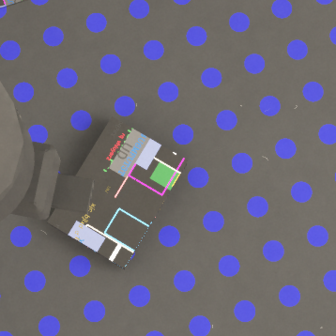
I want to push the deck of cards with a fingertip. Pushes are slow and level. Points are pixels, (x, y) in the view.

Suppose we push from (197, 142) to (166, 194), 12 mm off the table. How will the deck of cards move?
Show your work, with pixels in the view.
In the view, it goes mostly down.
The center of mass is at (118, 193).
The push's line passes right of the center of mass.
Pushing down, right of the center of mass, turns it clockwise.
Answer: It slides, and turns clockwise by about 20° (seen from above).
